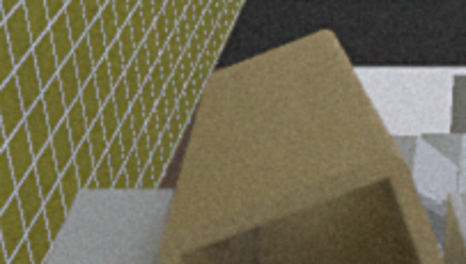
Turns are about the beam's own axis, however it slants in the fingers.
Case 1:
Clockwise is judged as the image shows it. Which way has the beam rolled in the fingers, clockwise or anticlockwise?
Anticlockwise
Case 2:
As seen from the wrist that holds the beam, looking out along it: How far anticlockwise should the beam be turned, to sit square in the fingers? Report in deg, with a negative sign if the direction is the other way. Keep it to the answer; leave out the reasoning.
-21
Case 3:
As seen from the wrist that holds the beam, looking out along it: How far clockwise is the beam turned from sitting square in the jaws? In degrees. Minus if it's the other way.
-21
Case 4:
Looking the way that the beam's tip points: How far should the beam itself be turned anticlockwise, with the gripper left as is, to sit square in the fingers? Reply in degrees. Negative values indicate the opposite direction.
-21
